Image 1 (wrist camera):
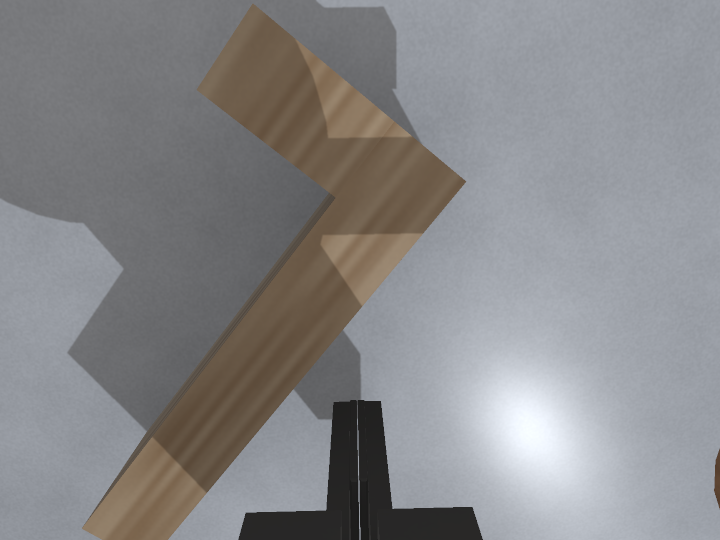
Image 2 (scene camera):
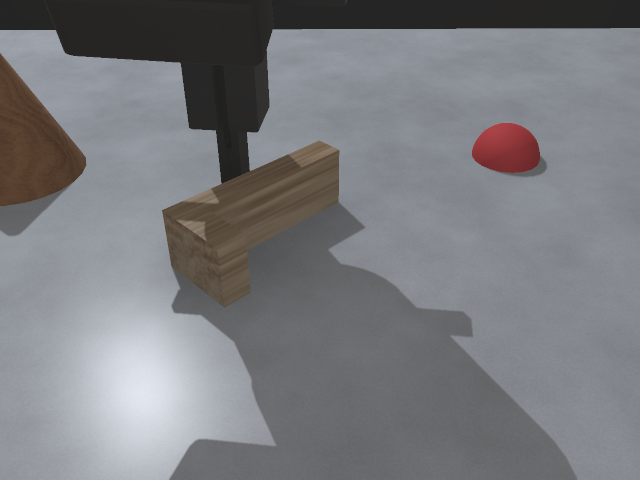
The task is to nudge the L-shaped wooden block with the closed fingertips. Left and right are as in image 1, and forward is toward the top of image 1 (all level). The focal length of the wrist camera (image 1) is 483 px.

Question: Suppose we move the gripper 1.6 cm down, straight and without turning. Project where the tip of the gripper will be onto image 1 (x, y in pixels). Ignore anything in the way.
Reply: (357, 394)

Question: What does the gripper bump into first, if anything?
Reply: The table

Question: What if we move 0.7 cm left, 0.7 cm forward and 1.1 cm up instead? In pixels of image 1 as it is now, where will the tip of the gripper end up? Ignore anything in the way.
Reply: (324, 435)

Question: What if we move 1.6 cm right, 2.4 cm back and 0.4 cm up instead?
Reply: (427, 533)
